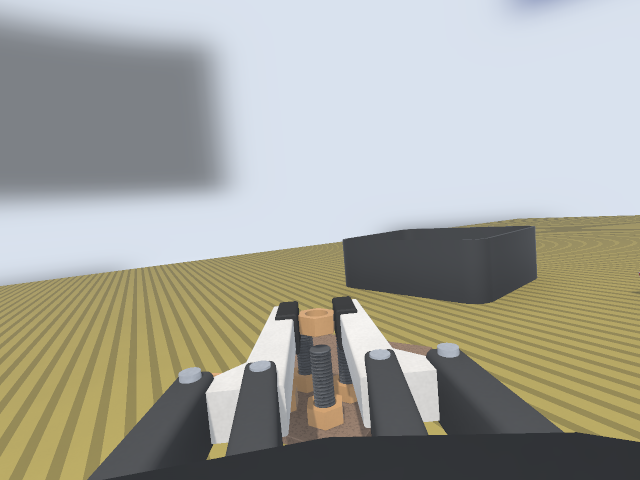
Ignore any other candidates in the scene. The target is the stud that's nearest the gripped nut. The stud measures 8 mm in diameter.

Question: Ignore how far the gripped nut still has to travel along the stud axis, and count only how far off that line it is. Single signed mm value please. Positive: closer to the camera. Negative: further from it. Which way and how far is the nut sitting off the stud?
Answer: -4

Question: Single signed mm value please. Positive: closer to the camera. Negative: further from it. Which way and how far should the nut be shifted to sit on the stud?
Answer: 4

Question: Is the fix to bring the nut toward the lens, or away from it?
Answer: Toward the lens, 4 mm.
